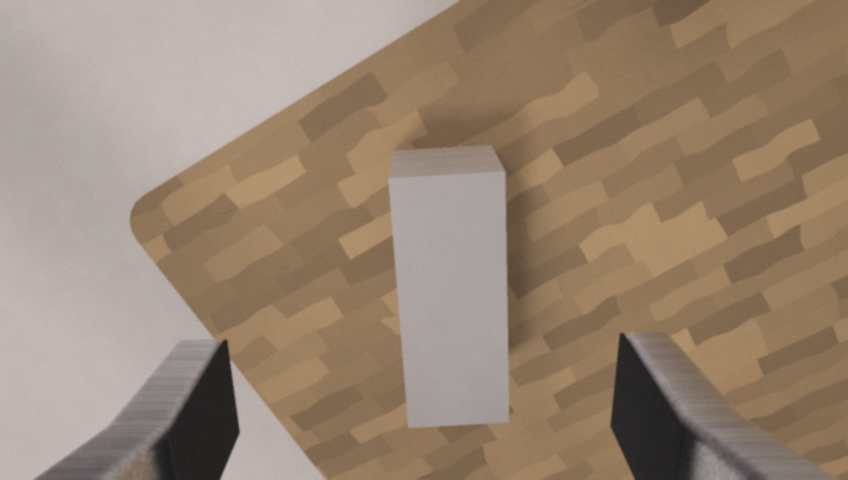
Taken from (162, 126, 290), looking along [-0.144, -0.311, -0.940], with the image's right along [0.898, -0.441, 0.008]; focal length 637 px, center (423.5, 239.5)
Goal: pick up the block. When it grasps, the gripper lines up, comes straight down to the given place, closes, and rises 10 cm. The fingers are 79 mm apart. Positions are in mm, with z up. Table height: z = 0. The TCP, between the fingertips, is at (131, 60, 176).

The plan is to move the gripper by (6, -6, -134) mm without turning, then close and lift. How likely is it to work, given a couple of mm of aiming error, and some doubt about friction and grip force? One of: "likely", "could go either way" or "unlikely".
likely
